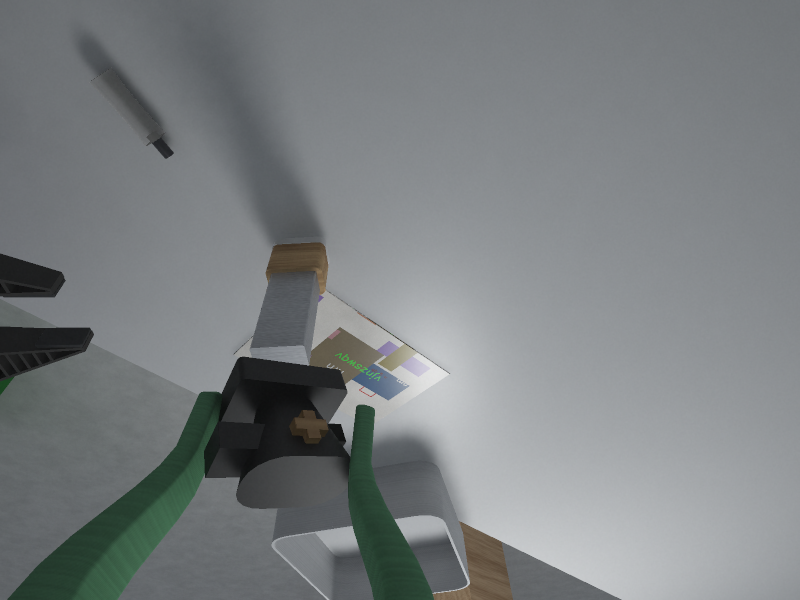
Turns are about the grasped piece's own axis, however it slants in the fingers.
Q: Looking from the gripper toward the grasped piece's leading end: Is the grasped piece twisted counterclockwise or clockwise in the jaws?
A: clockwise

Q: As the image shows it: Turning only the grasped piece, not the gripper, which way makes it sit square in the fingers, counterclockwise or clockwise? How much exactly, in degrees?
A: 23° counterclockwise
